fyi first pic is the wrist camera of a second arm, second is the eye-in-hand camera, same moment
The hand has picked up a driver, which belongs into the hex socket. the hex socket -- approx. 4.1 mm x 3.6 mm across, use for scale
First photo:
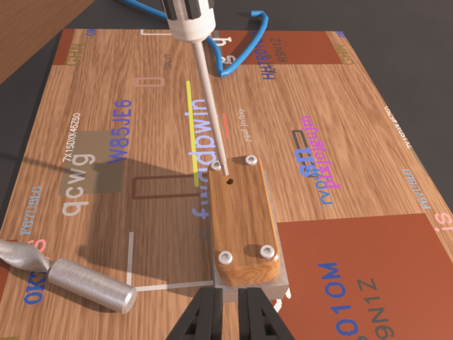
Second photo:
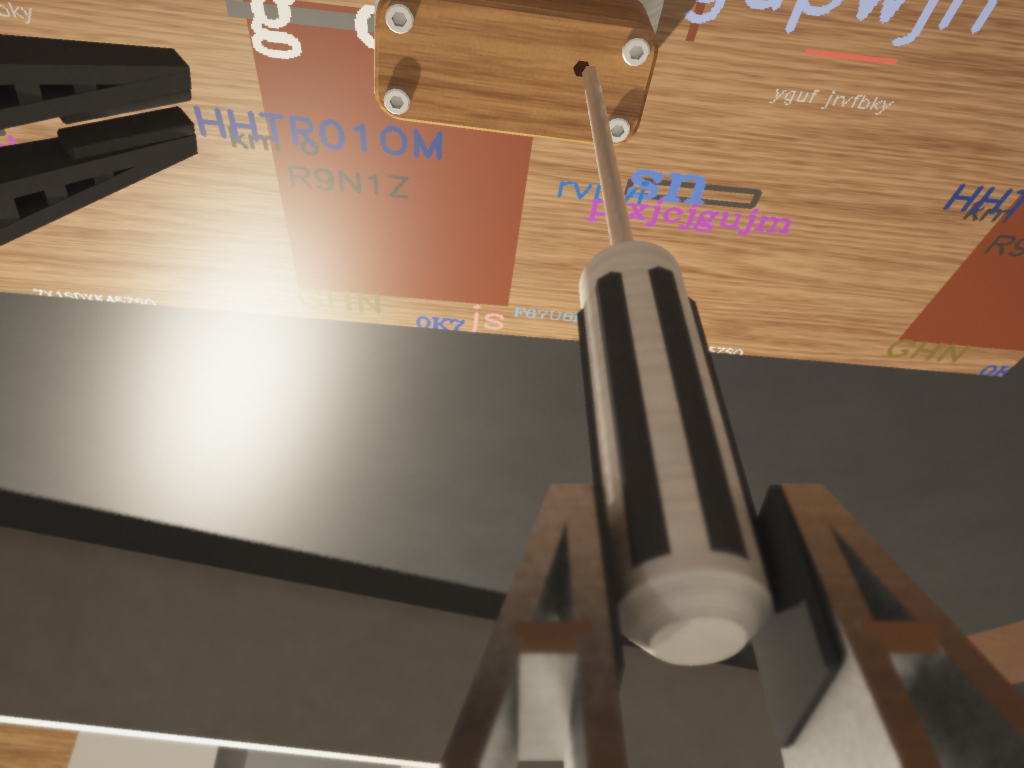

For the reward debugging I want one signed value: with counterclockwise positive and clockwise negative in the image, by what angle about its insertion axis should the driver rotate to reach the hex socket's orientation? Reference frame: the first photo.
-8°

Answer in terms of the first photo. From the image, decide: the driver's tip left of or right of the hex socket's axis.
Left

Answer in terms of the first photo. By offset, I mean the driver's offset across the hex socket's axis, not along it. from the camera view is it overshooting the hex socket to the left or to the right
to the left

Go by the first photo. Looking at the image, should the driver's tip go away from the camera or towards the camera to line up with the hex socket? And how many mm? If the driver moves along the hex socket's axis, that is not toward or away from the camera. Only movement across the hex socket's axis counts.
1.3 mm towards

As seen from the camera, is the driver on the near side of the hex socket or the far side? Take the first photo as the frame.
far

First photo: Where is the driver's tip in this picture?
(225, 173)

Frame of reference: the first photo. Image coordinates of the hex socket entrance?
(229, 181)

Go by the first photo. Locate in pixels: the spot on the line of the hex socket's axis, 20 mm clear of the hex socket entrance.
(224, 156)

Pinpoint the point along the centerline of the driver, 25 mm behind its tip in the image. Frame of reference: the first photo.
(217, 139)

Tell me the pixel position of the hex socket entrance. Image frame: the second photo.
(581, 68)

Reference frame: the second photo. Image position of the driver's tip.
(590, 72)

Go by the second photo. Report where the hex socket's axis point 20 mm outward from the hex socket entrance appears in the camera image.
(588, 105)

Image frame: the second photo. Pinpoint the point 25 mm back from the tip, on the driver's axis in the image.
(599, 121)

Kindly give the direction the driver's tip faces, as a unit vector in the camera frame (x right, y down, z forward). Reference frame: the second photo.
[0.00, -0.69, 0.73]

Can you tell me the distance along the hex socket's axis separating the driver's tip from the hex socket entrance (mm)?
5.3

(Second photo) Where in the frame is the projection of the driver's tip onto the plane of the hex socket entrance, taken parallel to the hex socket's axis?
(588, 63)

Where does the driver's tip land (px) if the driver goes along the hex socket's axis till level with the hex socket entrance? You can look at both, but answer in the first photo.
(226, 180)
